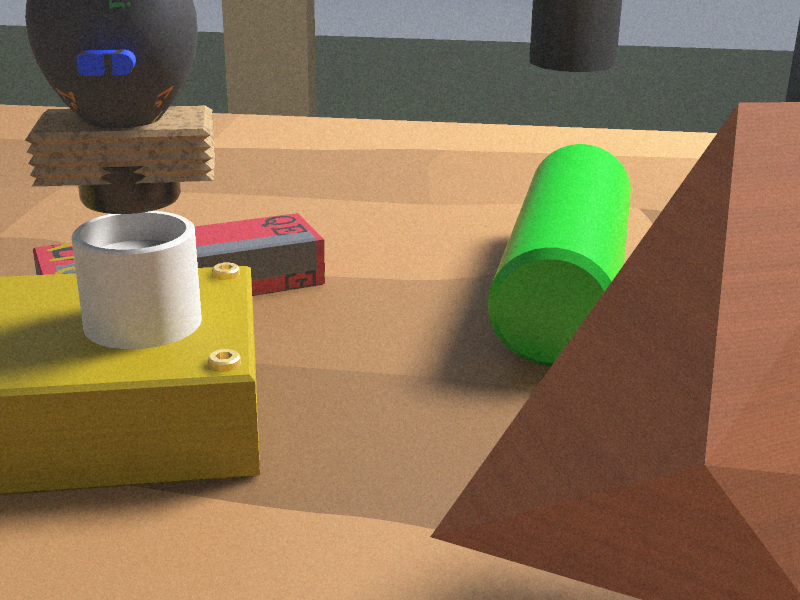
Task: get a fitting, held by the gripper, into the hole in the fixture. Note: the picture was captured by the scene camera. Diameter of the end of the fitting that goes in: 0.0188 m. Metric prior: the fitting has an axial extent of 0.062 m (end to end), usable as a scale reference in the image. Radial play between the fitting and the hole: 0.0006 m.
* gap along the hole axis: 6.5 mm
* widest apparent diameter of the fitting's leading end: 96 px
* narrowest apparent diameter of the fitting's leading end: 30 px
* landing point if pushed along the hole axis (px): [134, 230]
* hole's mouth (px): [133, 230]
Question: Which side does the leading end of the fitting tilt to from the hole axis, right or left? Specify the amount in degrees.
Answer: 0°
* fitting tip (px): [131, 198]
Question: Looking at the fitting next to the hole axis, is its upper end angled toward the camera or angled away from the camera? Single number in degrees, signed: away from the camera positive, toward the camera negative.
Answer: 0
